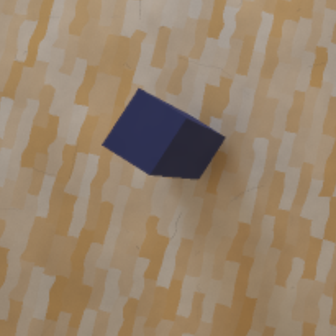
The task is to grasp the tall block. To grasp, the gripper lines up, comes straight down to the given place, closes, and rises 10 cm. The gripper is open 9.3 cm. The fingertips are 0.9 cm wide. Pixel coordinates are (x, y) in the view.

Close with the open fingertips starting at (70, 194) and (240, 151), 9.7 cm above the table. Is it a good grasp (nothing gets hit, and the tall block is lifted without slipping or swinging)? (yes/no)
no
